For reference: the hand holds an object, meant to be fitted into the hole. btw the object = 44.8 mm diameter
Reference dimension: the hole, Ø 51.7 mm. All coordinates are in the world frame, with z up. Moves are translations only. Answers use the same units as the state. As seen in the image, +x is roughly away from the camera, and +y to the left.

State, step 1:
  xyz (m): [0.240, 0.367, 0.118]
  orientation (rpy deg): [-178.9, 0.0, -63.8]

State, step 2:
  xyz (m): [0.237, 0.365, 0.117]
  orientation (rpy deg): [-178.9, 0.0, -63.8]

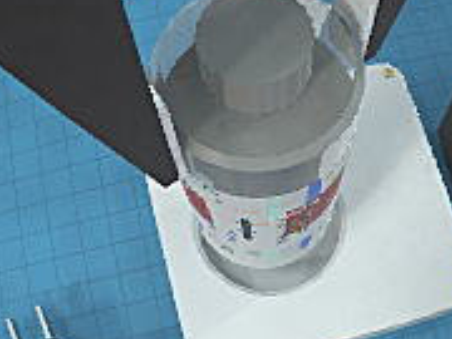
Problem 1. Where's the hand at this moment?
[0.237, 0.365, 0.117]

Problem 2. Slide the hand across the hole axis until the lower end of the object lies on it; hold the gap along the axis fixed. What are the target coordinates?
[0.237, 0.363, 0.117]
